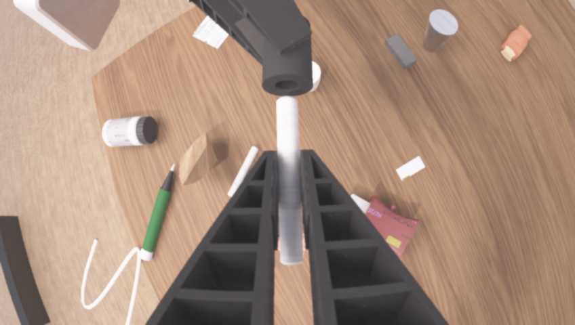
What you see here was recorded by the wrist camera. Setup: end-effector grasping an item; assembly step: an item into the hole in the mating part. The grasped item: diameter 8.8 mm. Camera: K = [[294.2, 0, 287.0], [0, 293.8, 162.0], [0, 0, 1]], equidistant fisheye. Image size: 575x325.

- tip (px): (286, 99)
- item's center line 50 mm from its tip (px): (290, 219)
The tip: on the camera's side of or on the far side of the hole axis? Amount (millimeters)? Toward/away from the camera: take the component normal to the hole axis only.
camera's side, 2 mm
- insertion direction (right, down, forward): [0.00, -0.98, 0.20]
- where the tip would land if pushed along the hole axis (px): (286, 84)
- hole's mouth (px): (287, 86)
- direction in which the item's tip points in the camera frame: [-0.03, -0.98, 0.21]
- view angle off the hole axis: 64 degrees
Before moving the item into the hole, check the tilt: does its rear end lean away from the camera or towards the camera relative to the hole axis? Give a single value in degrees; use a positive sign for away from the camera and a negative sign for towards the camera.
0
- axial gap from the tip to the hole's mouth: 7 mm
